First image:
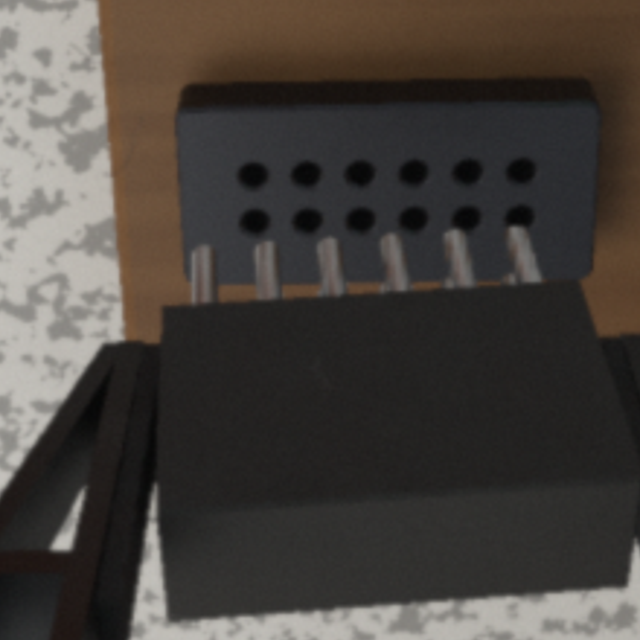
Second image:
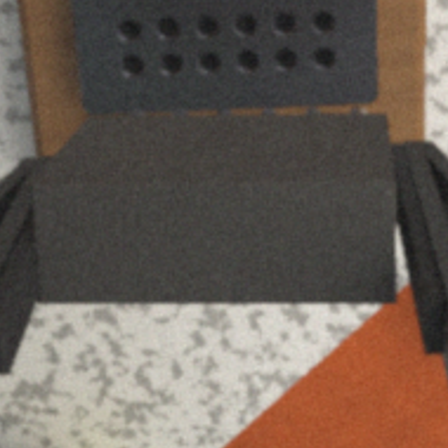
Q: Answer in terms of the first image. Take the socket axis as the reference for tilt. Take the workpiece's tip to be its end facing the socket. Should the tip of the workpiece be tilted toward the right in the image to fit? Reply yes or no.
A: yes
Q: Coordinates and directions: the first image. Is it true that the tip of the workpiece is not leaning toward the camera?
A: No
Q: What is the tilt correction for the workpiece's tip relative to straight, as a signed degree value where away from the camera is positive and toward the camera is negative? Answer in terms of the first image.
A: +9°
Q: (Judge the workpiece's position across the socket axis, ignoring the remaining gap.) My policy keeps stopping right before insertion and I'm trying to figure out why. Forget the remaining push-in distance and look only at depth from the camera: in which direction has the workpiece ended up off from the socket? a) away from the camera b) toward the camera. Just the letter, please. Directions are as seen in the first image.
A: b
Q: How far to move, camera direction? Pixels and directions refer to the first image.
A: 4.3 mm away from the camera.
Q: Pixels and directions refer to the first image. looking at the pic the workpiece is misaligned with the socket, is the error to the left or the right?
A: to the left
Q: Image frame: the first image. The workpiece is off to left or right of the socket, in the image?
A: Left
